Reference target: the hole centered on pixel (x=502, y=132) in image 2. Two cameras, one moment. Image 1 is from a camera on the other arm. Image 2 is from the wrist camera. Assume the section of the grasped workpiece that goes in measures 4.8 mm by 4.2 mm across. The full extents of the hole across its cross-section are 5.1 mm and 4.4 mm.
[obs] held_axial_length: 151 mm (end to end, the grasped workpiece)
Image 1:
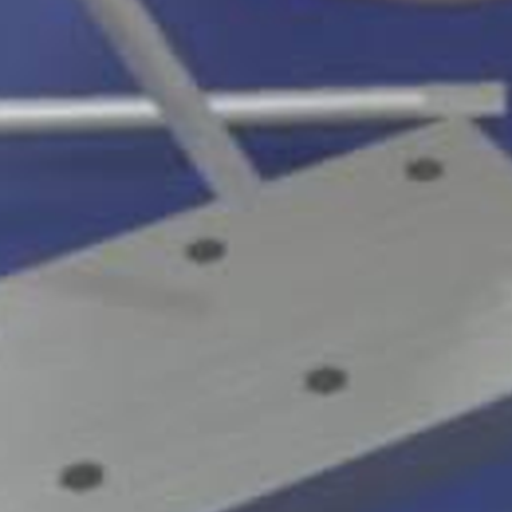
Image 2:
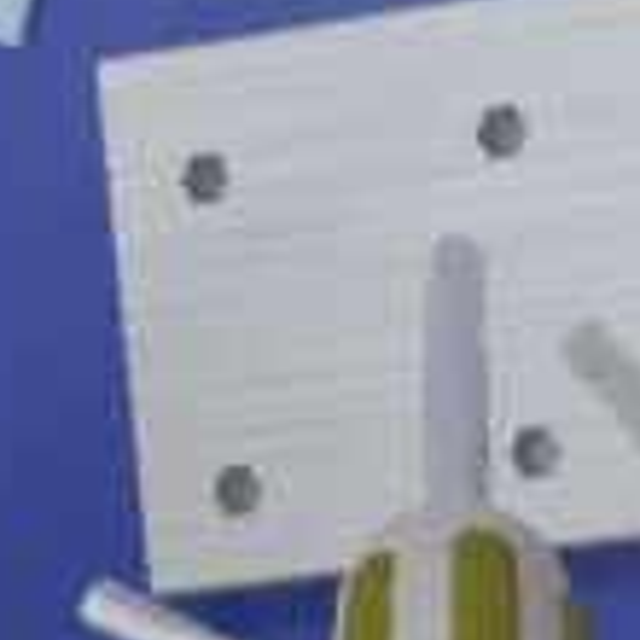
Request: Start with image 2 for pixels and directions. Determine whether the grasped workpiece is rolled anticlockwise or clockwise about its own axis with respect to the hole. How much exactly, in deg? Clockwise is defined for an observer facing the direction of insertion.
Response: Clockwise, 2°
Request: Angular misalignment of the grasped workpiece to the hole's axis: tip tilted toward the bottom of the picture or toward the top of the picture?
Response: Up
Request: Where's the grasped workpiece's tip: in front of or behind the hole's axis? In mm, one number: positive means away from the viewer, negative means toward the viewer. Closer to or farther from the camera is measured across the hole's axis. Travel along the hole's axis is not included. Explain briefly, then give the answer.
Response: Image 2: tip at (455, 258), hole at (502, 132)
Image 1: tip at (251, 206), hole at (325, 380)
Let g be the gap along the axis, d the offset away from image 2's camera, and s the offset downward in image 2
s ≈ 11.3 mm
In image 2 it looks 0.6 mm out along the axis: 0.39 g + 0.92 d - 0.04 s = 0.6
In image 1 it looks 18.8 mm out along the axis: 0.79 g + 0.03 d + 0.62 s = 18.8
Solving: g = 15.1 mm, d = -5.3 mm
Answer: -5.3
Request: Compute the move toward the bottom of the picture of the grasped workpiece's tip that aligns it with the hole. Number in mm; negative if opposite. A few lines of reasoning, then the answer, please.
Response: Tip at (455, 258), hole at (502, 132)
Gap along the axis ≈ 15.3 mm
Pushed straight in, it lands at (522, 273)
Its miss has a component of 131.1 px toward the bottom of the picture
Scale that way ≈ 11.58 px/mm
Offset = 131.1 / 11.58 = 11.3 mm
Answer: -11.3
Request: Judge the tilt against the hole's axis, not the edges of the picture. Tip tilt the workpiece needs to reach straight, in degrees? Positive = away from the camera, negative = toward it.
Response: -27°
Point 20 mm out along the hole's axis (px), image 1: (308, 225)
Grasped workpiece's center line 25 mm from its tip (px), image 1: (114, 6)
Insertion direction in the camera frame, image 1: [0.00, 0.70, 0.72]
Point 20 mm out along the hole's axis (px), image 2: (412, 103)
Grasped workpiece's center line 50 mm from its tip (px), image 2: (455, 442)
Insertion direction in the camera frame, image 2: [0.30, -0.03, 0.95]
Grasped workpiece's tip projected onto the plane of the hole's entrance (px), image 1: (266, 322)
